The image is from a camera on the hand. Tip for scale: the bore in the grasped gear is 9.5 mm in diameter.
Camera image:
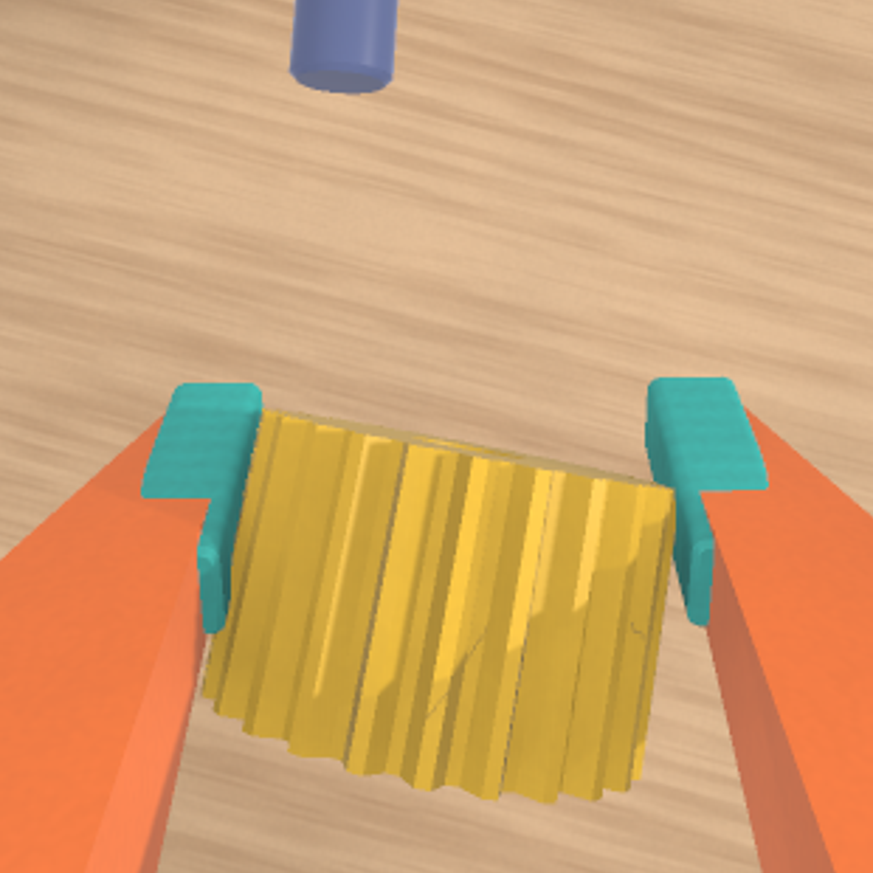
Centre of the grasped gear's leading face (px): x=470, y=448
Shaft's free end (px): x=340, y=82
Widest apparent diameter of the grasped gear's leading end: 381 px
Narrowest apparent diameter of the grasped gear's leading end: 12 px
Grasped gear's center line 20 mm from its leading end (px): x=422, y=711
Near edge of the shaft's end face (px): x=338, y=71
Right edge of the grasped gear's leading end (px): x=654, y=483
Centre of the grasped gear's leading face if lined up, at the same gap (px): x=313, y=445
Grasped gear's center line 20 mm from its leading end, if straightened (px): x=457, y=716
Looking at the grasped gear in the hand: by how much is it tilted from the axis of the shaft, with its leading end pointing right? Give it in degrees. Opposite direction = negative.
8
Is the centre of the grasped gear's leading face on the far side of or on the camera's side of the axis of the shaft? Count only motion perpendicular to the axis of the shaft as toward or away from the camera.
Far side
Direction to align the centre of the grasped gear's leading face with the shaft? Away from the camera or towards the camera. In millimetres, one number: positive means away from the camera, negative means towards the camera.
-10.7
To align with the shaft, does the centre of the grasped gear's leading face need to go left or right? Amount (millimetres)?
Left, 12.0 mm
